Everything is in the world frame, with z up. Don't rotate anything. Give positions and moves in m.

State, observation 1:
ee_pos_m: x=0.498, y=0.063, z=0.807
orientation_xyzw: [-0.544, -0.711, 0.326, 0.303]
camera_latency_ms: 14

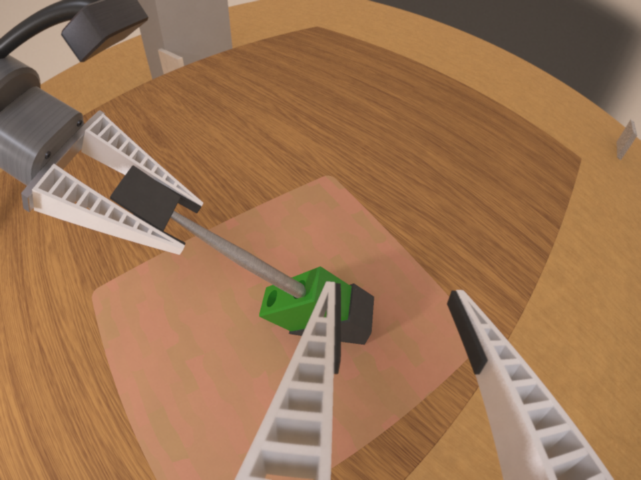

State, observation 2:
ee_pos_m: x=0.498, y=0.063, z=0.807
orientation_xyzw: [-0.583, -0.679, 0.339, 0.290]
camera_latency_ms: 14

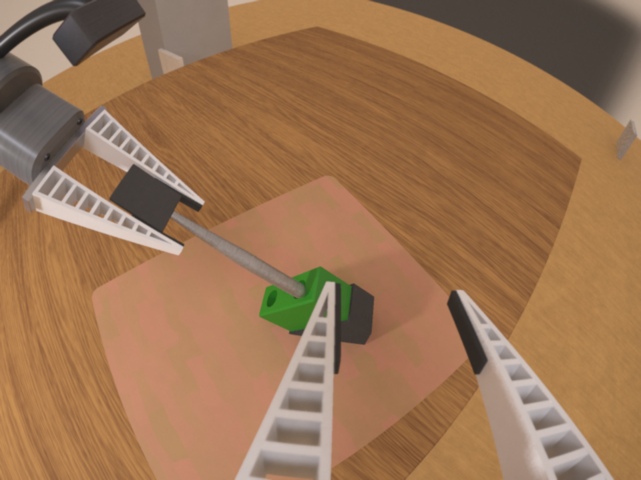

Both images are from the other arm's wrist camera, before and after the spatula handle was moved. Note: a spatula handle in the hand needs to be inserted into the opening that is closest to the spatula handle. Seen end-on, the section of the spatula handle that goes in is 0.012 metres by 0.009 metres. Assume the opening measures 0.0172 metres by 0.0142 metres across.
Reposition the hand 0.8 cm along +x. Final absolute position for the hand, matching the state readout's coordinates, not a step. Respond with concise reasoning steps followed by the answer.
Now at x=0.498, y=0.063, z=0.807
Move by x=0.008, y=0.000, z=0.000
x: 0.498 + 0.008 = 0.506
y: 0.063 + 0.000 = 0.063
z: 0.807 + 0.000 = 0.807
So: x=0.506, y=0.063, z=0.807
